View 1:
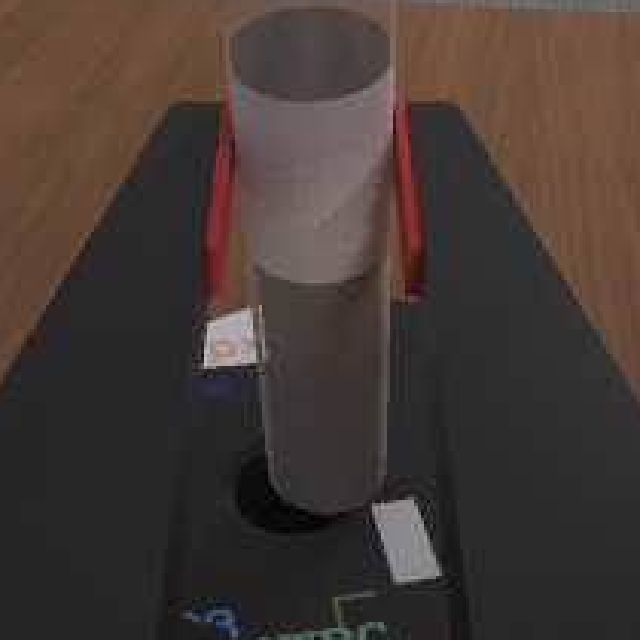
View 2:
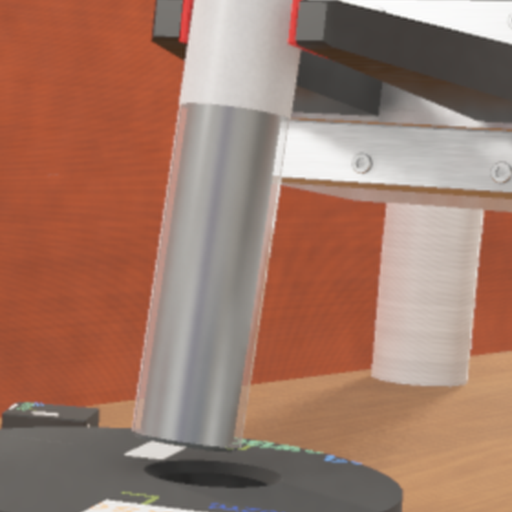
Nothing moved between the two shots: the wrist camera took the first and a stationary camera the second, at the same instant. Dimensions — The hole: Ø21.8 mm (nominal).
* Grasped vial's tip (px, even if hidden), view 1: (327, 468)
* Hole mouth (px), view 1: (292, 483)
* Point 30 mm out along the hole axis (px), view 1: (290, 371)
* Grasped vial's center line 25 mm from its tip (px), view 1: (324, 388)
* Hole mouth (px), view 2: (213, 473)
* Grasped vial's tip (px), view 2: (185, 443)
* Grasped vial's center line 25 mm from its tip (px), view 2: (205, 310)
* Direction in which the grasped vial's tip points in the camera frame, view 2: [-0.14, 0.99, 0.03]
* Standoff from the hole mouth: 5 mm
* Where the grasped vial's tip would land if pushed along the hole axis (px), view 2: (184, 468)
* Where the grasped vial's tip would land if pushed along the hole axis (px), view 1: (327, 484)
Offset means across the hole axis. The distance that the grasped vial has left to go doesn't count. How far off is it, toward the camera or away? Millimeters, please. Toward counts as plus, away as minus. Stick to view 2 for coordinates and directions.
-3 mm
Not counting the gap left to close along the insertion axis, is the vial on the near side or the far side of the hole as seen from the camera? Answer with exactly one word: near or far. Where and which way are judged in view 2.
far
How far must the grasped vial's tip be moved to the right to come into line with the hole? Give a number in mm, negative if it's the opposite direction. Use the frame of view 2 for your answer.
5
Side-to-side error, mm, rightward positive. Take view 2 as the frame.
-5 mm
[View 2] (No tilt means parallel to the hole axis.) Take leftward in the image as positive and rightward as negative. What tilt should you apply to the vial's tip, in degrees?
-5°
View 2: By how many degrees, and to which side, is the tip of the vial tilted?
5° to the left
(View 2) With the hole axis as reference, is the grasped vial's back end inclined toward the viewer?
No
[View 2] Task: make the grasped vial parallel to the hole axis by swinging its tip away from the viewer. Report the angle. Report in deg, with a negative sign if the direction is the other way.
6
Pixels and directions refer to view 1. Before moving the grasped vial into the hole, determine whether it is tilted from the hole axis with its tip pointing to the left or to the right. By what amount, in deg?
2° right
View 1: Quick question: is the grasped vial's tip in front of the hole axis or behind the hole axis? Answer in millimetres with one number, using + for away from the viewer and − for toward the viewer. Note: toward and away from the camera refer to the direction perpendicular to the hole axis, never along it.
0
